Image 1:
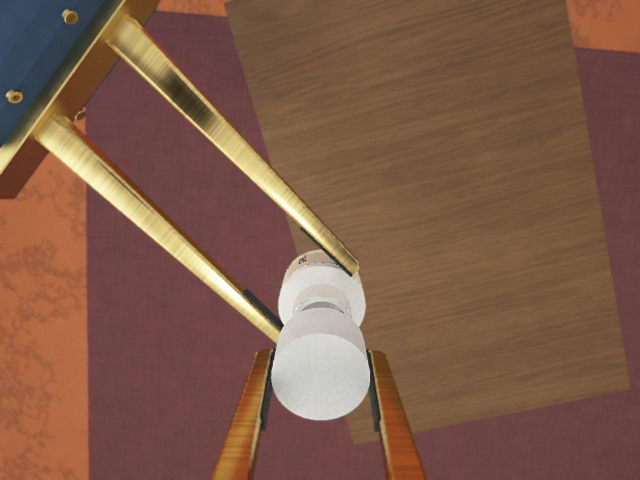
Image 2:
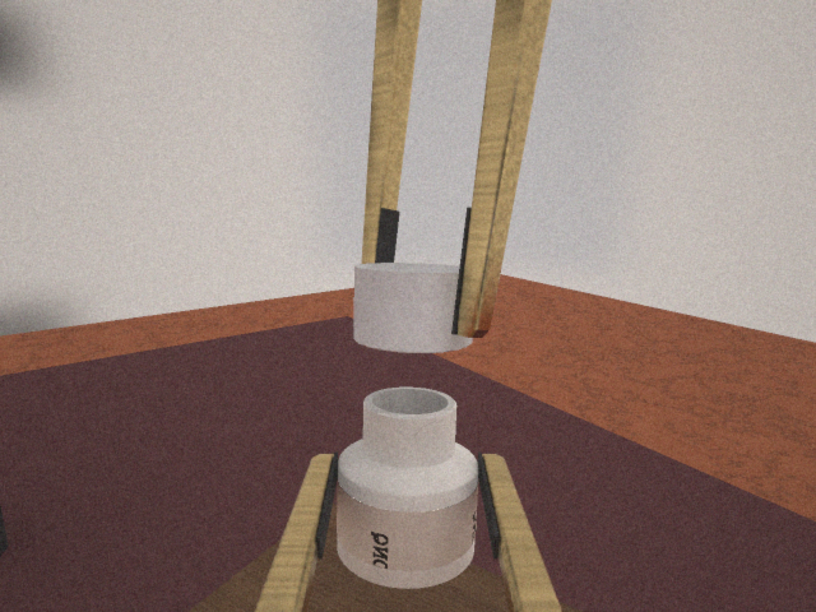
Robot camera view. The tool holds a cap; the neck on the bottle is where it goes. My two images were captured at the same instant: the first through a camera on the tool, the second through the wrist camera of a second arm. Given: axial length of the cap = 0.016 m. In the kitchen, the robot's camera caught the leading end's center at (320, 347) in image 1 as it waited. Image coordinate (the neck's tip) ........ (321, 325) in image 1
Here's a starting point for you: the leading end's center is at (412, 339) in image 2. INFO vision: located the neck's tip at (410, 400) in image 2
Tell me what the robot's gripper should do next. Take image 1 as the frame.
It's lined up and straight, so push it straight on.
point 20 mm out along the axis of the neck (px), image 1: (321, 357)
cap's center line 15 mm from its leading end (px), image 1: (320, 376)
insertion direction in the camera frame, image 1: [0.01, -0.26, 0.96]
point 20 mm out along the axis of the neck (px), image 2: (413, 312)
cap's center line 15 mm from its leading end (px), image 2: (415, 271)
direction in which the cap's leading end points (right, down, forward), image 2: [-0.03, 0.99, 0.15]
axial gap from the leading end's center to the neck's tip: 14.1 mm
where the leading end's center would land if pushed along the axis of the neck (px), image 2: (410, 400)
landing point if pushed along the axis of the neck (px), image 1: (321, 325)
